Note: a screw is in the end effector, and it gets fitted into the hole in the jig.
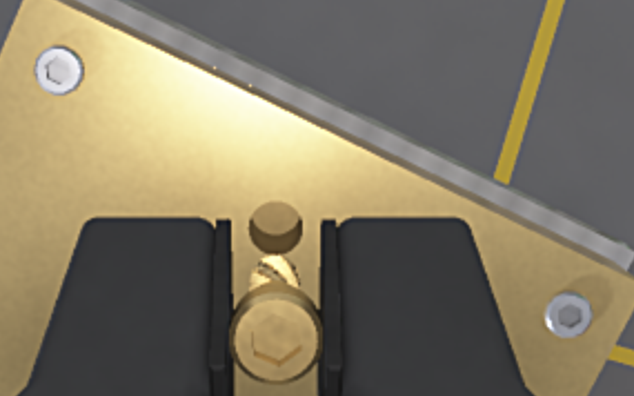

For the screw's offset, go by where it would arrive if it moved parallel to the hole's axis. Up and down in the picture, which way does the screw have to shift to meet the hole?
Up

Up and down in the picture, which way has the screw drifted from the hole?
Down

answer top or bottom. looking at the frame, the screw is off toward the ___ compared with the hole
bottom
